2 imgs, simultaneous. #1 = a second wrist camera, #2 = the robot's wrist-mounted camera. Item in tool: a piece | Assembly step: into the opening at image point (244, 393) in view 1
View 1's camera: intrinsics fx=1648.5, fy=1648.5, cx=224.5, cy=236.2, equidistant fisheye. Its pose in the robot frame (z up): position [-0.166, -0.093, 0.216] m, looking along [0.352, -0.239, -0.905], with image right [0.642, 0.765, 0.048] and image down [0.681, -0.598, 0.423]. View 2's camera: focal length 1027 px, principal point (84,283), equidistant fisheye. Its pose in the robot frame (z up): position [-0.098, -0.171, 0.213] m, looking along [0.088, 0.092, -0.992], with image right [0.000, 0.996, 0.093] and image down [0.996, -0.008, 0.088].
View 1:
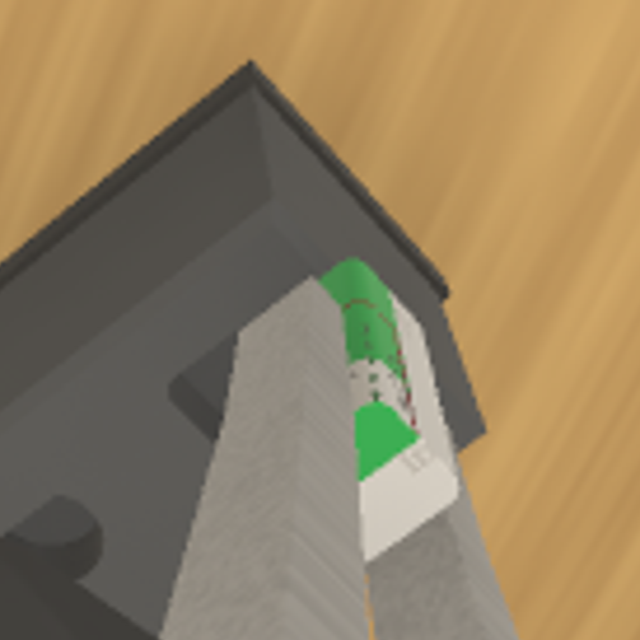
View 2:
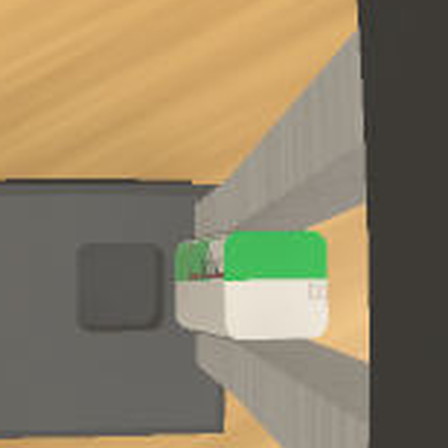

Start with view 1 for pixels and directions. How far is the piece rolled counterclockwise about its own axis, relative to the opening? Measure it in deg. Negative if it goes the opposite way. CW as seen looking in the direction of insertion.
0
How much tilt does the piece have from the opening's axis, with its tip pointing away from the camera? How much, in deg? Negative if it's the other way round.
4
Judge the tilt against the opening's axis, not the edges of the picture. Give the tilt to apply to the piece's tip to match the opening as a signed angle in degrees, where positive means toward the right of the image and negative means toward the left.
-3°
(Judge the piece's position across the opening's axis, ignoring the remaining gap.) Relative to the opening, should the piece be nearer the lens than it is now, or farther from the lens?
Farther
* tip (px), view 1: (345,330)
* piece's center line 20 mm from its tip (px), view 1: (356,410)
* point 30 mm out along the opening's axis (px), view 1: (261,539)
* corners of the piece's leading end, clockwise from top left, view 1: (260,324), (354,251), (430,336), (336,406)
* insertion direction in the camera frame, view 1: [-0.05, -0.42, 0.90]
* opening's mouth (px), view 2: (120,287)
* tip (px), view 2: (217,284)
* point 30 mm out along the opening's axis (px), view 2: (148,307)
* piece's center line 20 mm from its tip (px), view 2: (247,284)
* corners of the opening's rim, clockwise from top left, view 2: (76,243), (164,242), (163,331), (76,332)
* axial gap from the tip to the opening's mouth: 4.1 mm
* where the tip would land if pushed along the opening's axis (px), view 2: (211,282)
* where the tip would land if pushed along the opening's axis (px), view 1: (341,314)
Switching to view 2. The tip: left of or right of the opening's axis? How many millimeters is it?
15.5 mm right
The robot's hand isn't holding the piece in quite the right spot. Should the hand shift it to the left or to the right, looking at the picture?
It should shift it to the left.
